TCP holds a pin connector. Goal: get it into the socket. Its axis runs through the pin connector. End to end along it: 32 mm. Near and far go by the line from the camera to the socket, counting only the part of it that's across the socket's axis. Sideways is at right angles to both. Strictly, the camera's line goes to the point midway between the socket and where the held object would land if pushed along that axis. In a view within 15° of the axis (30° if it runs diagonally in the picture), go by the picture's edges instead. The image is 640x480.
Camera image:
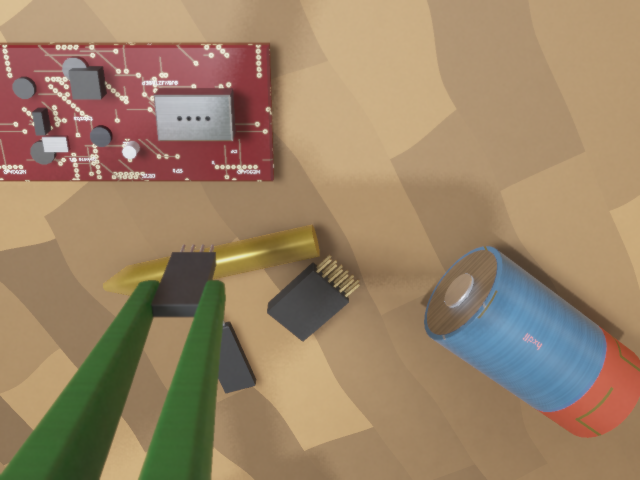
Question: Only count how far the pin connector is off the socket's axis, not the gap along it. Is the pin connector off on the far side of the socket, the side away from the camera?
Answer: Yes

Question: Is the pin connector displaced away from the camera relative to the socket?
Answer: Yes

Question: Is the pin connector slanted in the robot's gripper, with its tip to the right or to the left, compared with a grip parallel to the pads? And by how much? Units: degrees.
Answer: 0°
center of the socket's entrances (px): (193, 118)
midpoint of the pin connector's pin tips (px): (198, 246)
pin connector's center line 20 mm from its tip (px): (185, 283)
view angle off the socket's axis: 19°
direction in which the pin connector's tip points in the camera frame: [0.00, -0.45, 0.89]
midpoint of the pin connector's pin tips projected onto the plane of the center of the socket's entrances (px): (208, 217)
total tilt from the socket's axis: 0°
